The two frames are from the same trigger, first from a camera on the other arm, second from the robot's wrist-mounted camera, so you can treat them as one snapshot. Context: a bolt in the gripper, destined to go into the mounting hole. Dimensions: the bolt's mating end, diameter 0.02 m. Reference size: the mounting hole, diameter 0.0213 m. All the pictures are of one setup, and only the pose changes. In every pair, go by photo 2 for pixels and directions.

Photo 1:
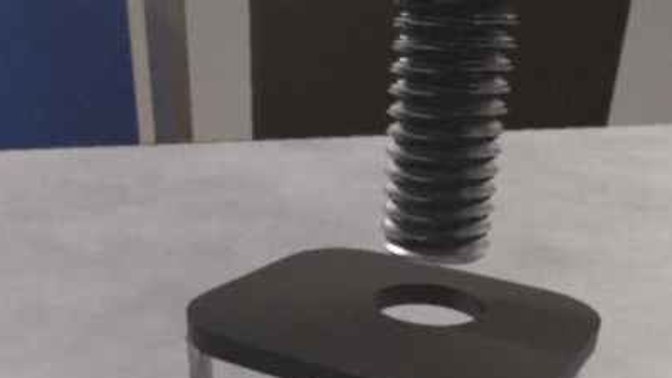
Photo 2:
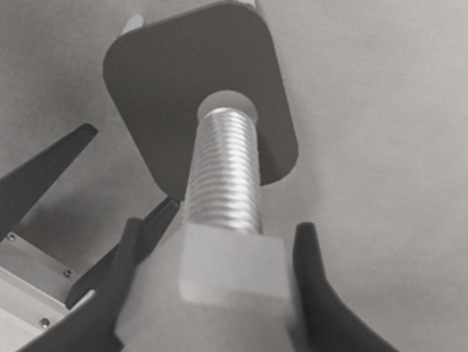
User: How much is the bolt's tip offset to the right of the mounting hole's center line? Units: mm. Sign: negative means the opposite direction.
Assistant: 0.0
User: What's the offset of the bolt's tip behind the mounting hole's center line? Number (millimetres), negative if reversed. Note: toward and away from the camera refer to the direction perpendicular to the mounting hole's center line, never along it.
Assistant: 0.0
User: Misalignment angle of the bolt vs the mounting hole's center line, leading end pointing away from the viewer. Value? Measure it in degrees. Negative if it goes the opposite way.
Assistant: 0
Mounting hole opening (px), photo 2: (227,120)

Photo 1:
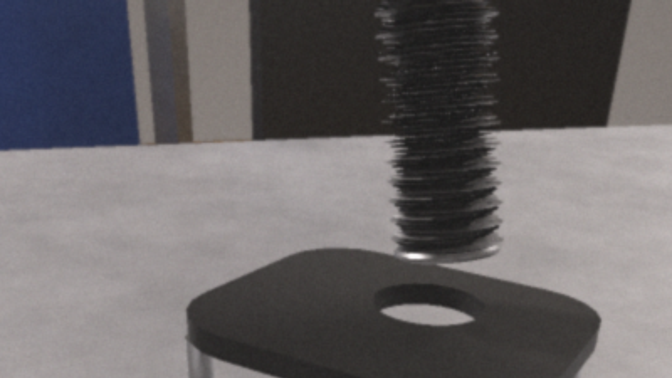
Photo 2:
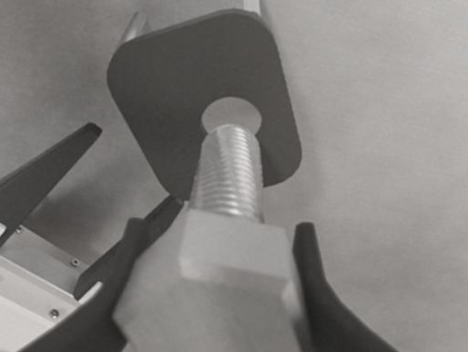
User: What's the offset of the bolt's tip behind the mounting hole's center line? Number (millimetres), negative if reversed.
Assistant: 3.5
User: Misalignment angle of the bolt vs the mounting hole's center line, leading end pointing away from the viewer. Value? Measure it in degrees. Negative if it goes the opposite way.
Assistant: 11
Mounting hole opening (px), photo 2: (231,125)

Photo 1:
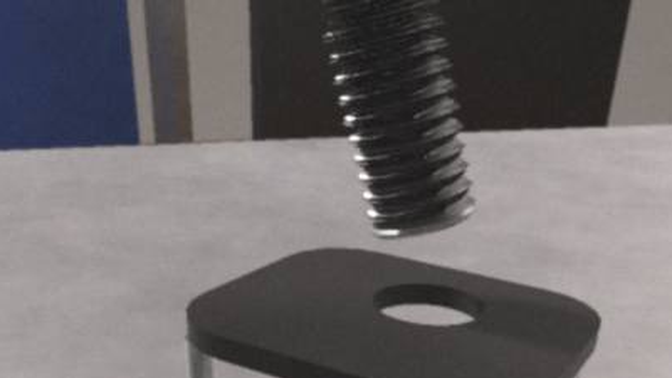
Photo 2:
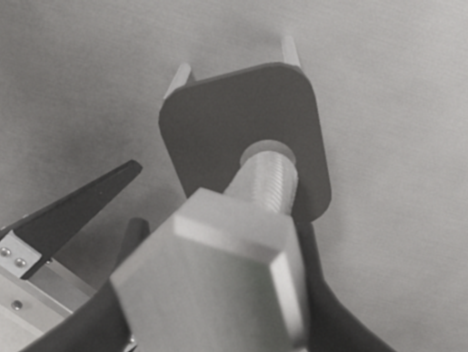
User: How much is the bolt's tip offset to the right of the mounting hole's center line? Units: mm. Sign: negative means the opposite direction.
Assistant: 0.4
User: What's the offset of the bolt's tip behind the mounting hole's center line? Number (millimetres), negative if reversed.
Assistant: -3.1
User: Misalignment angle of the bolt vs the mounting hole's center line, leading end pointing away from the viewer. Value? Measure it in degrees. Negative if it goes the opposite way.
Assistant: 15
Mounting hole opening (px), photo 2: (267,165)

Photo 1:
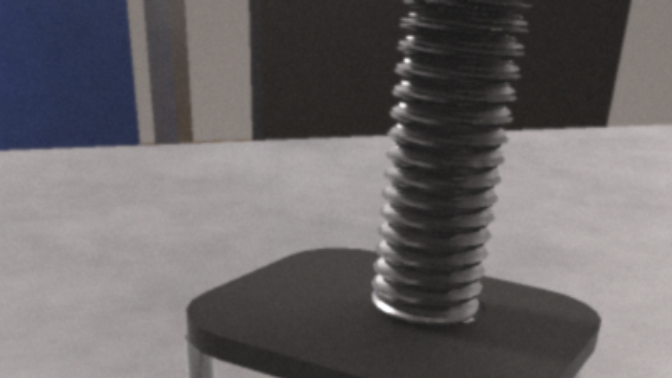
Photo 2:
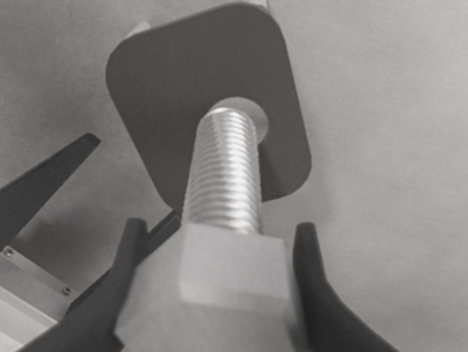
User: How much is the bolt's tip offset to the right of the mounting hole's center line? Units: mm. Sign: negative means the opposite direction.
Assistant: -3.1
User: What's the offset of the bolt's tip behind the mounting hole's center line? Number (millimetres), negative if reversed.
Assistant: 1.8
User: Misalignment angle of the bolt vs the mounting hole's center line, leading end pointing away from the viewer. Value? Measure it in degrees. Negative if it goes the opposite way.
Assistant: -3
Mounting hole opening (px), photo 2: (236,128)
